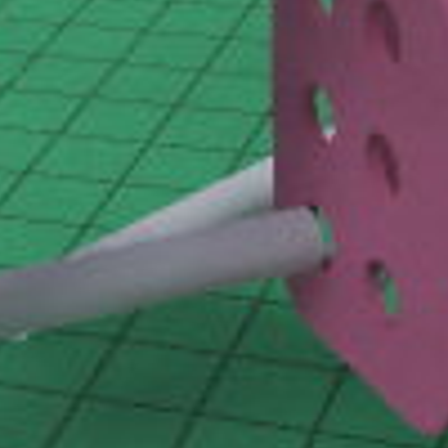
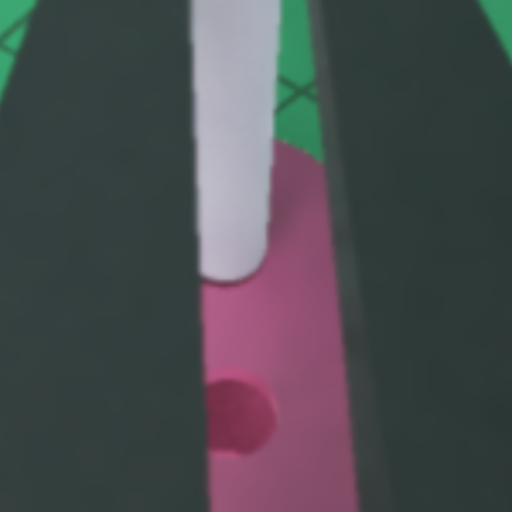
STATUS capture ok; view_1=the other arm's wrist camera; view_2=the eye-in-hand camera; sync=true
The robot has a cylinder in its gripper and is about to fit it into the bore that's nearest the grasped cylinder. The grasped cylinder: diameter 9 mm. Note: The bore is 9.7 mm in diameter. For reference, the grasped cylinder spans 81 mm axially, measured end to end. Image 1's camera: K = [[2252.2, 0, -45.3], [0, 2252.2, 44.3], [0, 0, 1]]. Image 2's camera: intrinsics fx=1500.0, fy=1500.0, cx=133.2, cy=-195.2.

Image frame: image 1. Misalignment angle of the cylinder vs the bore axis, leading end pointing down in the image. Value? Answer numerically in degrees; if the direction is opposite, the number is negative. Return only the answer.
0
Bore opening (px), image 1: (317,236)
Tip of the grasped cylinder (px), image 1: (309,237)
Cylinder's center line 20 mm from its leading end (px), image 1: (180,266)
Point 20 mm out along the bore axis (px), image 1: (188,265)
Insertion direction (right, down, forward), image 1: [0.95, -0.17, 0.27]
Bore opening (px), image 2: (222,249)
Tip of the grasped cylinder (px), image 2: (224,244)
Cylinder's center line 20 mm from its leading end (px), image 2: (228,128)
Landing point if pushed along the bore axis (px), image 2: (224,250)
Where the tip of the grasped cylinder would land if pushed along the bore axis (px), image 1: (317,235)
